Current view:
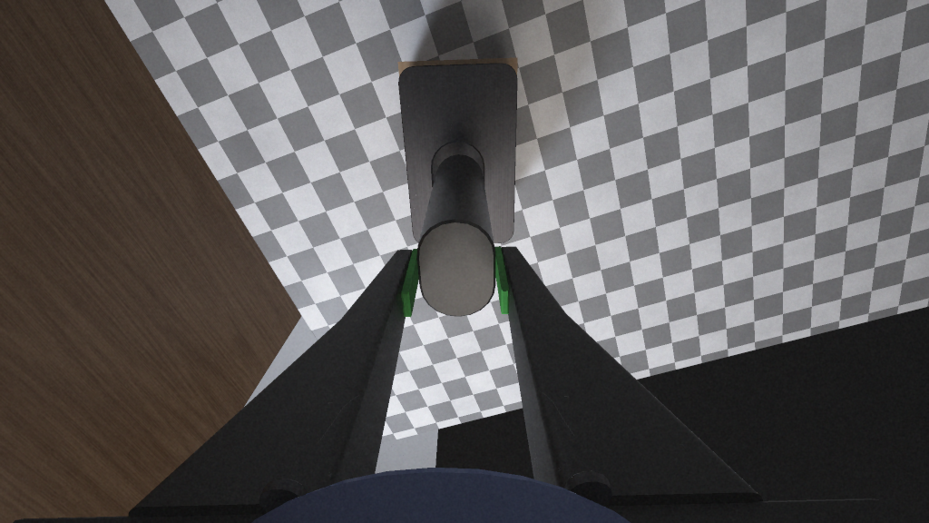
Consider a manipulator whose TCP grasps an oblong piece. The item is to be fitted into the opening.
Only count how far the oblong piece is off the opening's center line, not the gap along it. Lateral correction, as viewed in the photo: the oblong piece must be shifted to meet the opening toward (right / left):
Left
